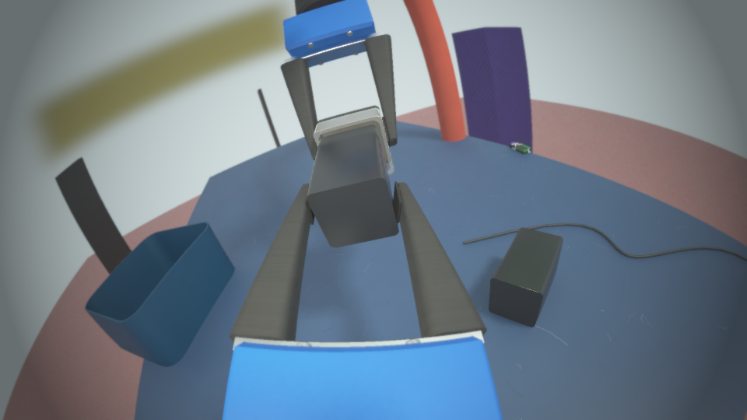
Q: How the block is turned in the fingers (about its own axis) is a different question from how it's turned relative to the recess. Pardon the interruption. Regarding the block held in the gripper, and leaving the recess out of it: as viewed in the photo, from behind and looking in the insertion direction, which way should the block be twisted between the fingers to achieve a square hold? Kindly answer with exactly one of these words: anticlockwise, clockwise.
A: clockwise
